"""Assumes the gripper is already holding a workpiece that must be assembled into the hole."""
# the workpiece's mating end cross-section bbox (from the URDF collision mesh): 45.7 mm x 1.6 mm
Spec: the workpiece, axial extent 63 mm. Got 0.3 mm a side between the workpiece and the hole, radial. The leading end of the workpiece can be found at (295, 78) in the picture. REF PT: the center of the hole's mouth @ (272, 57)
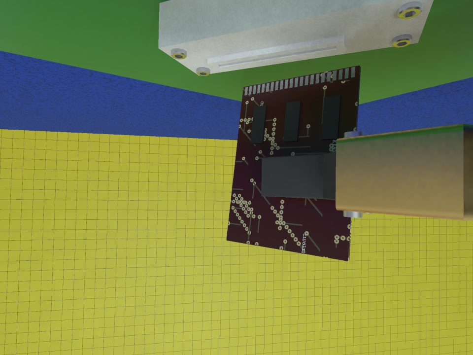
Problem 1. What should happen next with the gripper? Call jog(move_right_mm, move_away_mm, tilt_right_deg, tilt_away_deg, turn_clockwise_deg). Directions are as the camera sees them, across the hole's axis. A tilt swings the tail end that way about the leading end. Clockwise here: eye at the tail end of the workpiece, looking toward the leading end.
jog(-8.7, 1.8, 4, 7, 11)
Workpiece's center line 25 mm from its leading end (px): (289, 143)
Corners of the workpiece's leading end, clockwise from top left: (244, 86), (358, 65), (359, 67), (246, 88)
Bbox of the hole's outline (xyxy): [217, 46, 336, 67]
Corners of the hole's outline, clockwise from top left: (217, 65), (335, 46), (336, 49), (219, 67)
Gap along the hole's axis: 9 mm
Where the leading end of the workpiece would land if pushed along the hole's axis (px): (295, 54)
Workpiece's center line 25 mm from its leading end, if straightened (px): (294, 144)
